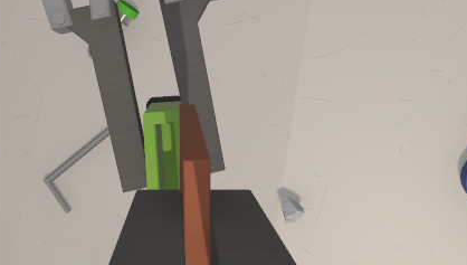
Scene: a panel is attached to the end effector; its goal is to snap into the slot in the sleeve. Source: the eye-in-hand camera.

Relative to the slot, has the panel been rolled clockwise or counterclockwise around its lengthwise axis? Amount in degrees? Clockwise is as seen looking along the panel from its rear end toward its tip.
Clockwise, 4°
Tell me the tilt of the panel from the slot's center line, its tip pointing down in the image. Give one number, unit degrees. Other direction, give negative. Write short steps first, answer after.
Tip at (187, 156)
50 mm back along its center line: (192, 202)
If it were straight, that would be at (185, 197)
The difference has a component of 5.6 px down in the image
At about 4.4 px/mm, that's 5.6 / 4.4 = 1.3 mm
Its rear end leans asin(1.3 / 50) = 1° that way, so its tip points up in the image
Final answer: -1
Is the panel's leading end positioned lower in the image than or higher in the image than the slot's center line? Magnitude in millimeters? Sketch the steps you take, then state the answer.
Tip at (187, 156), slot at (168, 178)
Gap along the axis ≈ 0.6 mm
Pushed straight in, it lands at (187, 156)
Its miss has a component of 22.3 px up in the image
Scale that way ≈ 3.19 px/mm
Offset = 22.3 / 3.19 = 7.0 mm
Final answer: Higher, 7.0 mm
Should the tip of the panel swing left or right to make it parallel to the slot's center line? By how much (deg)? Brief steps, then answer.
Tip at (187, 156)
50 mm back along its center line: (192, 202)
If it were straight, that would be at (185, 197)
The difference has a component of 6.1 px right
At about 4.28 px/mm, that's 6.1 / 4.28 = 1.4 mm
Its rear end leans asin(1.4 / 50) = 2° that way, so its tip points left
Final answer: Right, 2°
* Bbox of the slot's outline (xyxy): [155, 123, 181, 235]
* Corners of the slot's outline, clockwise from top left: (155, 124), (174, 123), (181, 234), (162, 235)
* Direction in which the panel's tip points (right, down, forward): [0.01, 0.06, 1.00]
